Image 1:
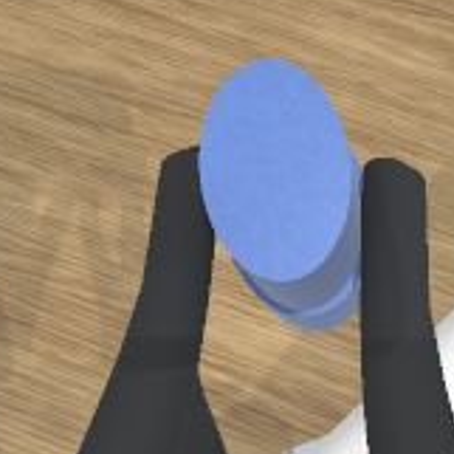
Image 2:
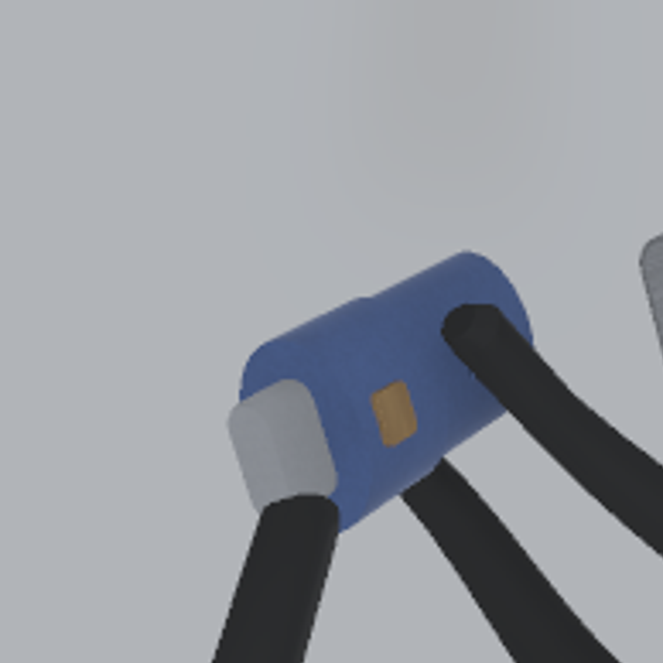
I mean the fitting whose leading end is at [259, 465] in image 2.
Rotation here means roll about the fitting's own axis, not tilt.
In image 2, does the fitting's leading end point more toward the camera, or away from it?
toward
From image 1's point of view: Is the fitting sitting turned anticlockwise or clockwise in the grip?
anticlockwise
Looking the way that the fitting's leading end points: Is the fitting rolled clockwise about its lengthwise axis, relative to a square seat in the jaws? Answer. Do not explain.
no
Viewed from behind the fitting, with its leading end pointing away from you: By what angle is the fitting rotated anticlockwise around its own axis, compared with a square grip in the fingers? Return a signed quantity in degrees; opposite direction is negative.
10
